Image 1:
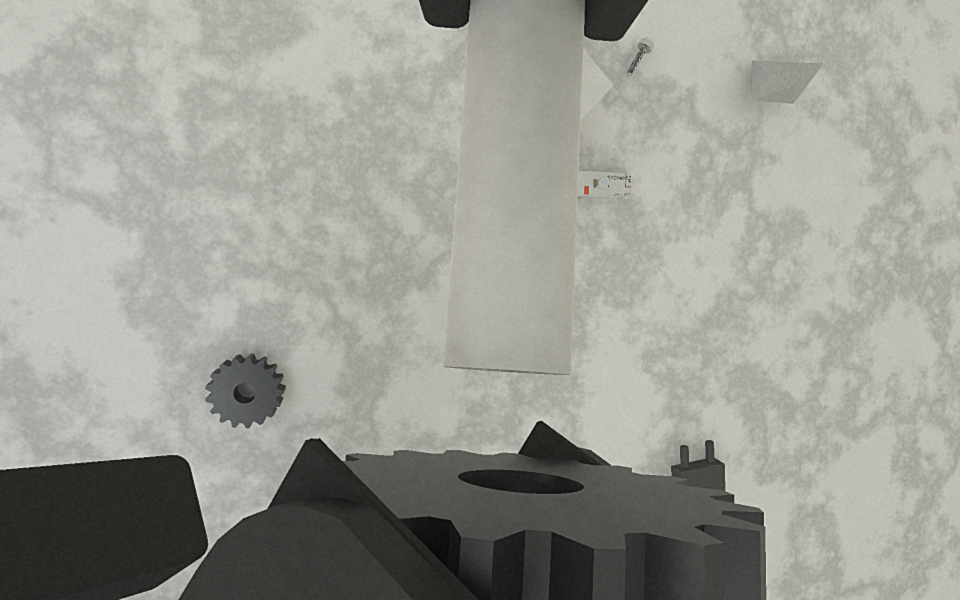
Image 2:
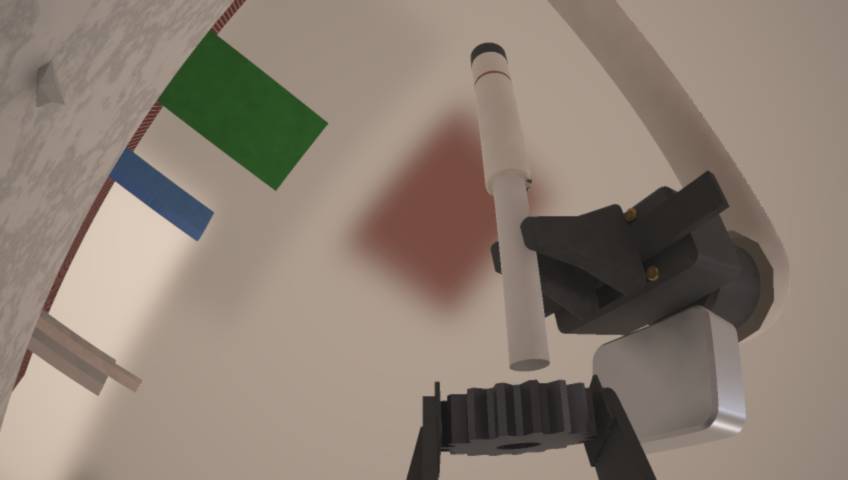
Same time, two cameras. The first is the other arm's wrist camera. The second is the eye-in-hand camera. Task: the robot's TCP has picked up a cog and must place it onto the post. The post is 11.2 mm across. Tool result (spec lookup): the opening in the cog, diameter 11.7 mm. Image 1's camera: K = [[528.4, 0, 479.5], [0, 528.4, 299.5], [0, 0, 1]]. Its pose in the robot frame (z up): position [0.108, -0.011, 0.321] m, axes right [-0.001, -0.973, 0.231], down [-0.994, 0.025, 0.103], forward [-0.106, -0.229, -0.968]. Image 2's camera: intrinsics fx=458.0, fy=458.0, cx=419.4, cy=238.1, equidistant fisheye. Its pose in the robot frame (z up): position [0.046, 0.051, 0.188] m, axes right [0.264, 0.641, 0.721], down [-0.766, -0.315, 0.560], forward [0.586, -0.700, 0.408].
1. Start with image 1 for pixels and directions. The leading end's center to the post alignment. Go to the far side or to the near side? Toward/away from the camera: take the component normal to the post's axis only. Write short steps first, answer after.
Image 1: leading end at (520, 480), post at (506, 371)
Image 2: leading end at (515, 401), post at (529, 365)
Let g be the gap along the axis, d the offset away from image 1's camera, and s the offset to the right in image 1
s ≈ 1.8 mm
In image 1 it looks 10.0 mm out along the axis: 1.0 g + 0.02 d = 10.0
In image 2 it looks -4.5 mm across the axis (right is positive): -0.79 d - 0.61 s = -4.5
Solving: g = 9.9 mm, d = 4.3 mm
Answer: near side

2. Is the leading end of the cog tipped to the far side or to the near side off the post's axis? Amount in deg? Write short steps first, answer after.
If it were straight, the cog would be seen about 100° from end-on
It's seen about 99° from end-on
Its rear end leans 100 - 99 = 1° to the near side, so its leading end points to the far side
Answer: far side, 1°
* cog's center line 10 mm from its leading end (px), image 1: (513, 595)
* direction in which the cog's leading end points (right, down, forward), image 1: [0.07, -0.99, 0.16]
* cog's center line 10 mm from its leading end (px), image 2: (518, 438)
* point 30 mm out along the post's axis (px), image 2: (537, 475)
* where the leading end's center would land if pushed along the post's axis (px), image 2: (513, 365)
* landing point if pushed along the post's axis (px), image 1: (525, 373)

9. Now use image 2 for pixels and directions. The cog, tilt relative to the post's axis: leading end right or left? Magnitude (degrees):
left, 1°

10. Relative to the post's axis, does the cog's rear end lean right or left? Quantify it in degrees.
right, 1°
